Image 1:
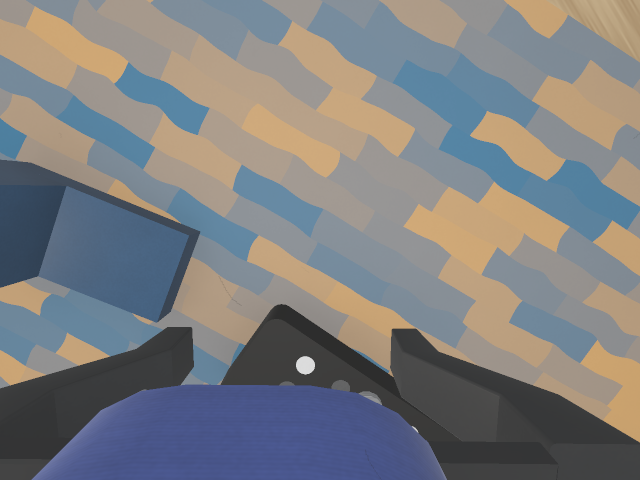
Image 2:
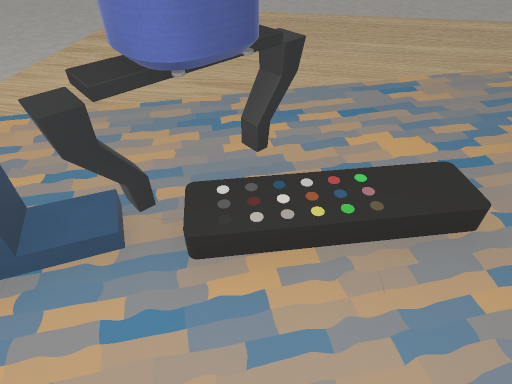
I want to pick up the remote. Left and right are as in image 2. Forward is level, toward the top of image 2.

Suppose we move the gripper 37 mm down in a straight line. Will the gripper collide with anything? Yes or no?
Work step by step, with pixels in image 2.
Path of the gripper's tip: [203, 169] to [209, 217]
Height above the table: 27 mm to -10 mm
After 28 mm, a finger hits the table at [243, 178].
Answer: Yes
